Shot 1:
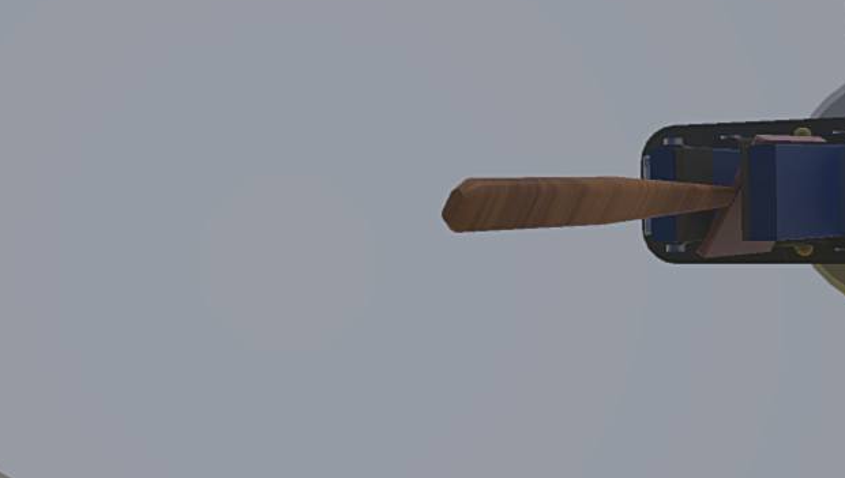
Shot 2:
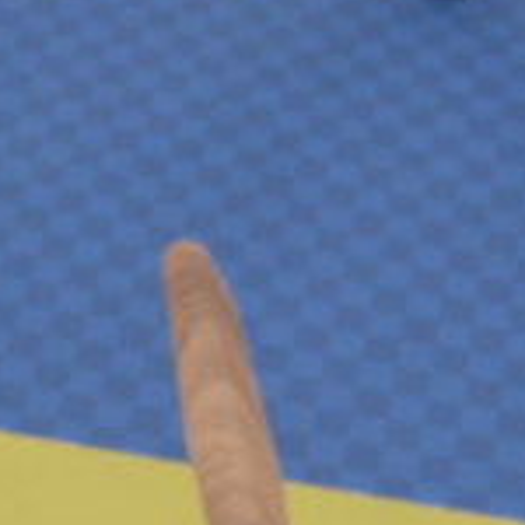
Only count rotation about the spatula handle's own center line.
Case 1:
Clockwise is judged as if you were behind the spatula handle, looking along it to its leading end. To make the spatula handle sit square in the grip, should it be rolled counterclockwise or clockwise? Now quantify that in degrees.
30° clockwise

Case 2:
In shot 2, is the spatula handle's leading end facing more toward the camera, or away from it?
away

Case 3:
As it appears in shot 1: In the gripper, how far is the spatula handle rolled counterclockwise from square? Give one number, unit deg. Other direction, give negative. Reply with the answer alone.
-30

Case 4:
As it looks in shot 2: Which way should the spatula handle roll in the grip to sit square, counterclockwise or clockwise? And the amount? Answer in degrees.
30° clockwise

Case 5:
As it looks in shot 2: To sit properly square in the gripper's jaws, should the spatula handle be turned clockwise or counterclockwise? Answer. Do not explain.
clockwise
